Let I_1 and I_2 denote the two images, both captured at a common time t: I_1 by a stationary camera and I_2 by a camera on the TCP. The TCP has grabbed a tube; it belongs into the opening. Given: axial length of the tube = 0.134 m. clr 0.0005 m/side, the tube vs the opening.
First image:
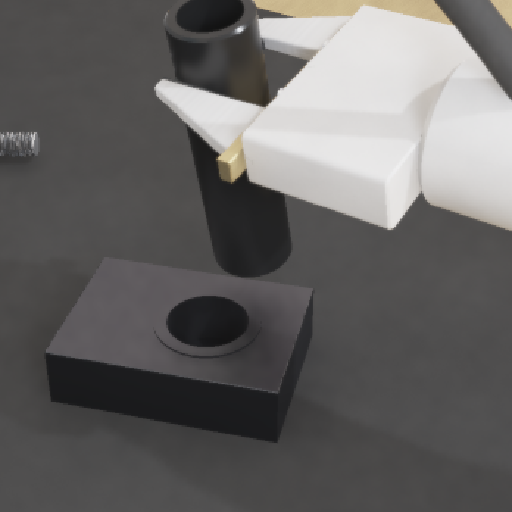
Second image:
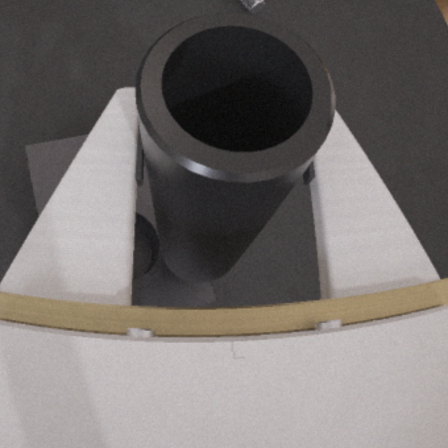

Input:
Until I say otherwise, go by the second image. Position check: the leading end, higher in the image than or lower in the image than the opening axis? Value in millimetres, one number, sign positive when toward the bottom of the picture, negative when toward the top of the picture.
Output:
2.4

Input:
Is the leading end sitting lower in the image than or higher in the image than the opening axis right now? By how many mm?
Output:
2.4 mm lower

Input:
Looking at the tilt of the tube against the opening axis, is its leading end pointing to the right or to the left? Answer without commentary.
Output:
Right

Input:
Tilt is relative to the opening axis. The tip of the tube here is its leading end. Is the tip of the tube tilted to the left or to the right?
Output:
The tip is tilted to the right.

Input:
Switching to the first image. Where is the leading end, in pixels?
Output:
(253, 248)

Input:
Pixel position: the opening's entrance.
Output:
(207, 320)

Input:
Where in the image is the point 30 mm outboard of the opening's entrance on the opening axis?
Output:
(205, 268)

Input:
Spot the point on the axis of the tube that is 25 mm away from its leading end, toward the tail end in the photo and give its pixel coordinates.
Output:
(246, 211)

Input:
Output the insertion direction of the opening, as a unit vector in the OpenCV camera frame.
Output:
[0.02, 0.84, 0.53]

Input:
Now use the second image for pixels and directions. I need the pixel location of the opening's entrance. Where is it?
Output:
(122, 244)

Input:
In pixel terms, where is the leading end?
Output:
(200, 244)

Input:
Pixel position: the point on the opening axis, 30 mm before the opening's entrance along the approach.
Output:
(128, 231)

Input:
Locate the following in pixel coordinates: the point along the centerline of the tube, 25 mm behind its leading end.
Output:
(203, 232)

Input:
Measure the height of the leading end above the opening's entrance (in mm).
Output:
21.4

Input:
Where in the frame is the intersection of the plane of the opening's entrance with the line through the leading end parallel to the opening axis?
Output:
(189, 252)

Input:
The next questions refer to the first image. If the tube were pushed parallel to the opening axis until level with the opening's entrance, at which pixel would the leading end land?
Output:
(253, 284)

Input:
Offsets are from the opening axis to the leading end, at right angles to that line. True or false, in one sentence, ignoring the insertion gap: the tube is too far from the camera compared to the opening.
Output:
True, it is too far from the camera.
